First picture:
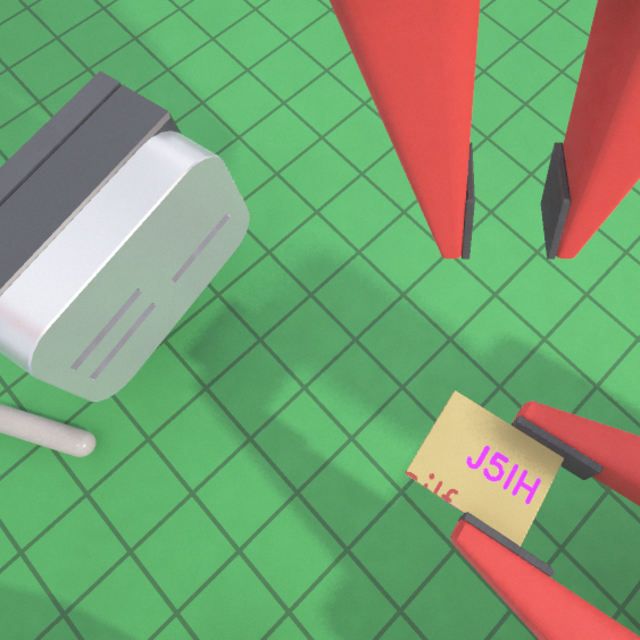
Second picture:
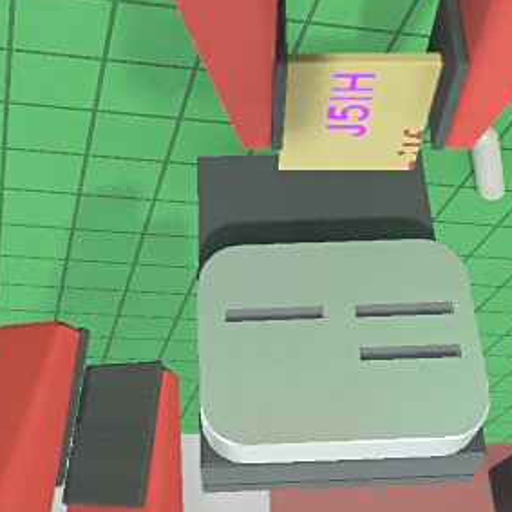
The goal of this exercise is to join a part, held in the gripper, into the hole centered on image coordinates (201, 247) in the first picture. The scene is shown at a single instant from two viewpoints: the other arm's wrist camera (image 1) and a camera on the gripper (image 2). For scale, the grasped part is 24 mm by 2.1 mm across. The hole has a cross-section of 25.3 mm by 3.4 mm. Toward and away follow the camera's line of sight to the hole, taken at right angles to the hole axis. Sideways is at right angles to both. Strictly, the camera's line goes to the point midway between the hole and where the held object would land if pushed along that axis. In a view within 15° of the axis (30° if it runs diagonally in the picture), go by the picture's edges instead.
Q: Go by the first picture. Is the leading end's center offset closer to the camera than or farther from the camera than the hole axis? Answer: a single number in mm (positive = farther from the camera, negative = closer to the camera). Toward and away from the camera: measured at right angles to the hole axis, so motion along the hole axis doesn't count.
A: -8.9
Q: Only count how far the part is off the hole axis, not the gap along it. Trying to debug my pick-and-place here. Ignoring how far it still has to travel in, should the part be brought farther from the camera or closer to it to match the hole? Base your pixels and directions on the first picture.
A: Farther
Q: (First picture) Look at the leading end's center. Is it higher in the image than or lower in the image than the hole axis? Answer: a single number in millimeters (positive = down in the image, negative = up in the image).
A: 8.8
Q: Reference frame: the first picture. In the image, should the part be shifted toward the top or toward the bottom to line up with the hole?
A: Toward the top
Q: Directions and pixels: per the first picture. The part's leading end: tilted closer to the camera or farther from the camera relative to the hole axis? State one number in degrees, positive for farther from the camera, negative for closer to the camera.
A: 0.0
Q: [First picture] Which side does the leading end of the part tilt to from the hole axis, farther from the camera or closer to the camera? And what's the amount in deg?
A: 0.0°
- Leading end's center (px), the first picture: (430, 431)
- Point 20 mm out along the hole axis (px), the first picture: (255, 280)
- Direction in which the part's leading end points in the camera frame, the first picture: [-0.85, -0.48, 0.21]
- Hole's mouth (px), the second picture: (274, 314)
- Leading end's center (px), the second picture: (345, 165)
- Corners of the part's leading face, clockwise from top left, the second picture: (278, 160), (411, 160), (412, 170), (278, 170)
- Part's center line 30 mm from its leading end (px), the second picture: (361, 65)
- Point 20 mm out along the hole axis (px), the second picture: (276, 281)
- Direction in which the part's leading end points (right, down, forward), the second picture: [0.00, 0.57, 0.82]
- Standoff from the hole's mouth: 85.4 mm
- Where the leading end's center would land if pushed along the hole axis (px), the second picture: (316, 340)
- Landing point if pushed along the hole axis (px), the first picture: (170, 264)
